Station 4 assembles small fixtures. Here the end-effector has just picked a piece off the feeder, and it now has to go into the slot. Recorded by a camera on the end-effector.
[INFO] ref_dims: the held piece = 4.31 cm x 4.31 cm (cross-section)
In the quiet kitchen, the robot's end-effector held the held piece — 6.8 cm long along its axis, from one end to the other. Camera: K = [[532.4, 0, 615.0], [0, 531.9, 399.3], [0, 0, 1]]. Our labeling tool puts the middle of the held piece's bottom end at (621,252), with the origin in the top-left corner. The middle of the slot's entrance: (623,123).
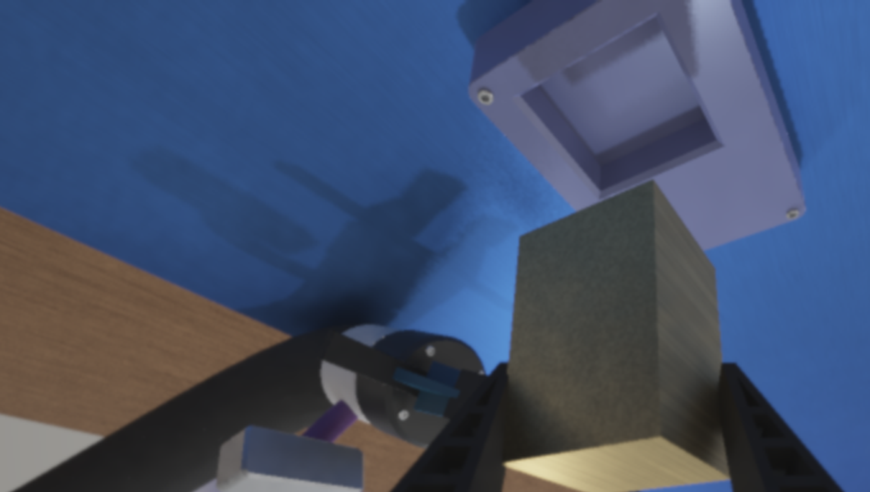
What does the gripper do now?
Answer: It's lined up and straight, so slide it straight in.
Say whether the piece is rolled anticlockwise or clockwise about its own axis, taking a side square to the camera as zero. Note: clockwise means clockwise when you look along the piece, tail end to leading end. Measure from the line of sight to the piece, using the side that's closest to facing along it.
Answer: Anticlockwise
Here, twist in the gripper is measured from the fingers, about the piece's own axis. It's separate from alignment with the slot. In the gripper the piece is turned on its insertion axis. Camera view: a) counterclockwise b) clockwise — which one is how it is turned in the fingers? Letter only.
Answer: a
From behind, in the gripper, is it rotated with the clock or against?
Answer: against
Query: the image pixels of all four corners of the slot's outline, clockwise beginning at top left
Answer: (519,100), (655,21), (717,144), (600,195)
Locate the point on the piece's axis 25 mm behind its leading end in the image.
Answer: (621,325)
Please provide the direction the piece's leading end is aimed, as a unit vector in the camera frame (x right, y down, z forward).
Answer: [0.00, -0.93, 0.37]
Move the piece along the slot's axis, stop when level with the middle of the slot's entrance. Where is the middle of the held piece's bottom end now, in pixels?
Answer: (621,125)
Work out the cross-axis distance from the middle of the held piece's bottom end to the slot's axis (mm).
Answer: 1.0 mm
